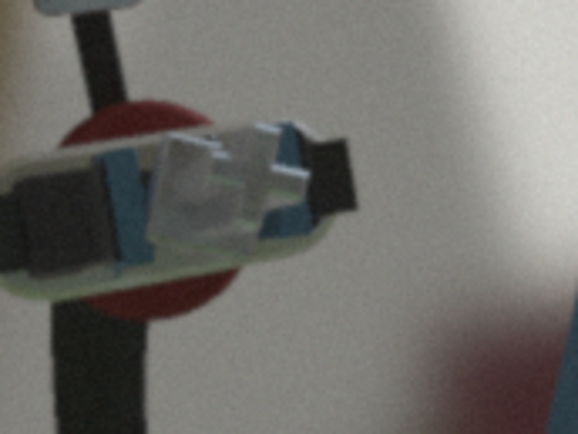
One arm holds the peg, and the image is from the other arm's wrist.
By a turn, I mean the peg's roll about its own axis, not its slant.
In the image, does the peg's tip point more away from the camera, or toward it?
Toward

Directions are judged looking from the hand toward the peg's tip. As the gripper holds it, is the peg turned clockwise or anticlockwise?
Anticlockwise

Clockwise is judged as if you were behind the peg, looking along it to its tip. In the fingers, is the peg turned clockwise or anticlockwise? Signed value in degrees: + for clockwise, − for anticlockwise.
-22

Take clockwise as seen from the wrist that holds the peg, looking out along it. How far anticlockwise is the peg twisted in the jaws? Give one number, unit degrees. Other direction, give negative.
22
